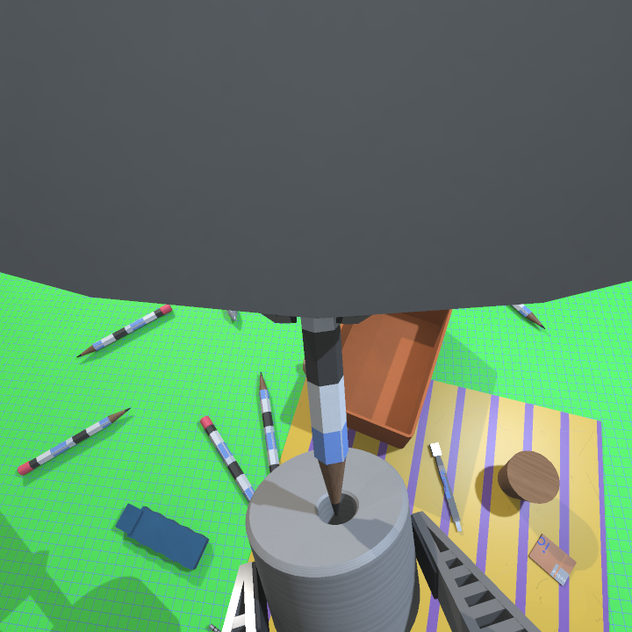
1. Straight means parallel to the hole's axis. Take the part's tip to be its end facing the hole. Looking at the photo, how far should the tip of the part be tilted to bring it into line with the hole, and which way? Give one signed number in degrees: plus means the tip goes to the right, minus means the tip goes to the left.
5°

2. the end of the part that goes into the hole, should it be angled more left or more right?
right

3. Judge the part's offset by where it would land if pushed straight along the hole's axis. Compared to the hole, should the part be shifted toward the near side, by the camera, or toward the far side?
Toward the far side, 4 mm.

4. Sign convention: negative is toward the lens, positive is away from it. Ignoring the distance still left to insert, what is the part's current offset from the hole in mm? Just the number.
-4
